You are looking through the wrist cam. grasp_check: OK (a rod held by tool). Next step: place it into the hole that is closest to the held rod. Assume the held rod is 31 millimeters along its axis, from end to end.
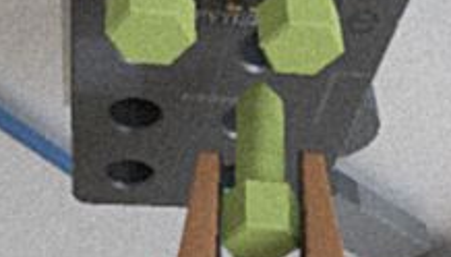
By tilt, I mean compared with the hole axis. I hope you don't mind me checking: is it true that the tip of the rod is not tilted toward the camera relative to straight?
Yes
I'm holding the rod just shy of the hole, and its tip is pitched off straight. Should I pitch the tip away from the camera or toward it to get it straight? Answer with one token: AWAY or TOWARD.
TOWARD
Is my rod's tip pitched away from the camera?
Yes.
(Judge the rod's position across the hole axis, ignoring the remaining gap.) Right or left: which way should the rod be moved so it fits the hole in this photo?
right
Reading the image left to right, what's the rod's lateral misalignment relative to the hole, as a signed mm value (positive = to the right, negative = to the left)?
-2 mm
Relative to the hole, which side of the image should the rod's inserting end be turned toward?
Left
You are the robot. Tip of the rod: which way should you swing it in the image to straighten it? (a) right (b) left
b
